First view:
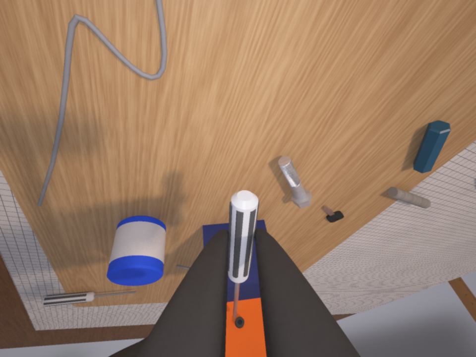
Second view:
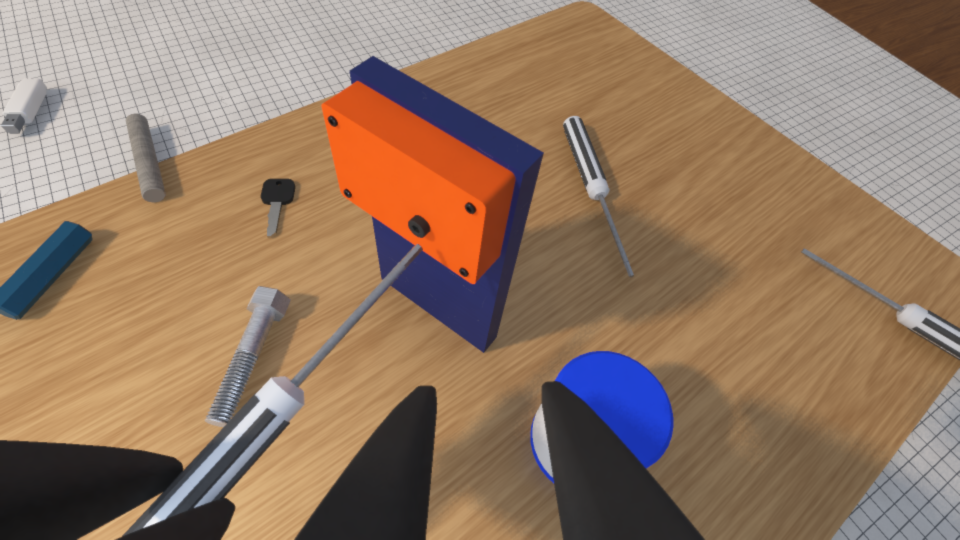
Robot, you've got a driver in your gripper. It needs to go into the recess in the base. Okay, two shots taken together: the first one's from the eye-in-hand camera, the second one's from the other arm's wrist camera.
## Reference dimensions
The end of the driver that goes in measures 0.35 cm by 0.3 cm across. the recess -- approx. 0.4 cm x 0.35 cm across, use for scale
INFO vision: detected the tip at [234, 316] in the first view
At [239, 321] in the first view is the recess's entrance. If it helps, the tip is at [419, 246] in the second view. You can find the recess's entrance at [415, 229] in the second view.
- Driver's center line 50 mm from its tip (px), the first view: [237, 287]
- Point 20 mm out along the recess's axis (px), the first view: [241, 316]
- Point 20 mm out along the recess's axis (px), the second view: [379, 263]
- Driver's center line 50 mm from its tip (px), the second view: [327, 347]
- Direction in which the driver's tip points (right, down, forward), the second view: [0.61, -0.73, 0.30]
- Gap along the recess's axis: 2 mm
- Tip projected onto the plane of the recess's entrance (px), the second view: [424, 242]
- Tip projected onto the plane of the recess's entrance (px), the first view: [234, 317]
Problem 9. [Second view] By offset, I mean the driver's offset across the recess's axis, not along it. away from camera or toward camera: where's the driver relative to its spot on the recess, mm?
away from camera, 2 mm
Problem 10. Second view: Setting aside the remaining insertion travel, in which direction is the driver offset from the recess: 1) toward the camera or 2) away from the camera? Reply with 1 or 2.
2
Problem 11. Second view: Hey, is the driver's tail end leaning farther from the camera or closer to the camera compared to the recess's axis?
Farther
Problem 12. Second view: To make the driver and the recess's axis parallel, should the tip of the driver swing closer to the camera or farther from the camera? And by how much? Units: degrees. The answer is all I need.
Farther, 10°
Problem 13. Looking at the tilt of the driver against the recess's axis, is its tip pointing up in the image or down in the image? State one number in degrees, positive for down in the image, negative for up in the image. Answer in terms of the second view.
-4
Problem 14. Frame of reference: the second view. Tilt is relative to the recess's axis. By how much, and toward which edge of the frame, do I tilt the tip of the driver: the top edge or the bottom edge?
4° toward the bottom edge
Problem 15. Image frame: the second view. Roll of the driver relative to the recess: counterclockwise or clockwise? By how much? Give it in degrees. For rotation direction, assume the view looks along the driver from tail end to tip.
Hard to tell from this view: probably between 37° clockwise and 13° counterclockwise. A closer look or another angle would help.
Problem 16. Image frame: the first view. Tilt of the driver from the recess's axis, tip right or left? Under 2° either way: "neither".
neither
